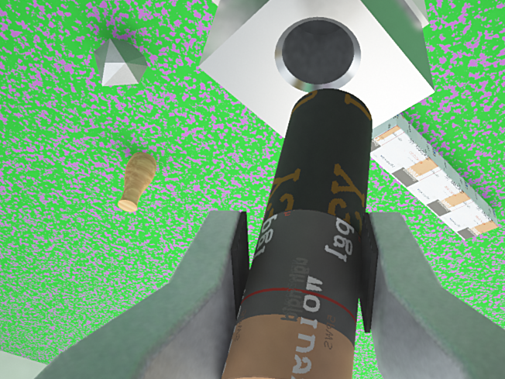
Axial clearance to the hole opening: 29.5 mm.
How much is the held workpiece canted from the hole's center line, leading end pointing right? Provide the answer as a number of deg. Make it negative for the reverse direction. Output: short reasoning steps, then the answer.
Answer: Leading end at [331, 122]
50 mm back along its center line: [301, 294]
If it were straight, that would be at [326, 300]
The difference has a component of 25.2 px left
At about 5.36 px/mm, that's 25.2 / 5.36 = 4.7 mm
Its rear end leans asin(4.7 / 50) = 5° that way, so its leading end points right
Final answer: 5

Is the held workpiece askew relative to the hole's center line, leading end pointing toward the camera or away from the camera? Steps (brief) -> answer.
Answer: If it were straight, the held workpiece would be seen about 41° from end-on
It's seen about 39° from end-on
Its rear end leans 41 - 39 = 2° toward the camera, so its leading end points away from the camera
Final answer: away

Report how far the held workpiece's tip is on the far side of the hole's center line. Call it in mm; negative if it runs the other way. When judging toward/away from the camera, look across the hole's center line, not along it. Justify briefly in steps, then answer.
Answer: Leading end at [331, 122], hole at [317, 58]
Gap along the axis ≈ 29.5 mm
Pushed straight in, it lands at [332, 55]
Its miss has a component of 3.0 px toward the camera
Scale that way ≈ 3.02 px/mm
Offset = 3.0 / 3.02 = 1.0 mm
Final answer: -1.0

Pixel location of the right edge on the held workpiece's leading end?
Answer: [372, 126]

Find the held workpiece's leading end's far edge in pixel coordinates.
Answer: [329, 153]
